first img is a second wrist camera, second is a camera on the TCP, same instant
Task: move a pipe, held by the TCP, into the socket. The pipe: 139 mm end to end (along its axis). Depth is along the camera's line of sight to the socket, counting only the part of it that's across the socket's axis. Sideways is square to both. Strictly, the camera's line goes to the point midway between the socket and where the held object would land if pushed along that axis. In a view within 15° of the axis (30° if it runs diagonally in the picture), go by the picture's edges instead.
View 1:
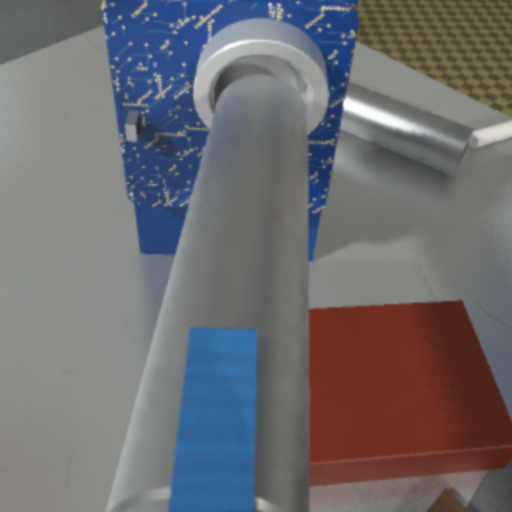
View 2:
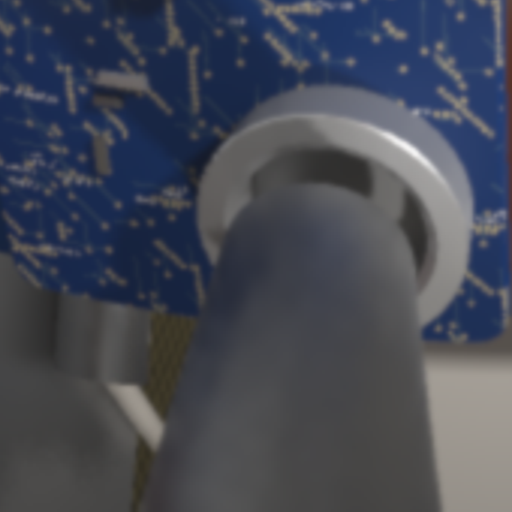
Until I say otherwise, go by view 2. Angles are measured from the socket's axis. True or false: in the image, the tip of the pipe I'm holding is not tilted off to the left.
False
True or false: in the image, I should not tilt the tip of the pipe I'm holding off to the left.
True
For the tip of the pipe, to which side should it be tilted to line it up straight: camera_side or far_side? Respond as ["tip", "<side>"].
["tip", "camera_side"]
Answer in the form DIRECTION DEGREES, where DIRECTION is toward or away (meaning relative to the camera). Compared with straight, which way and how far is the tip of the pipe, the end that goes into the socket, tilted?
away 6
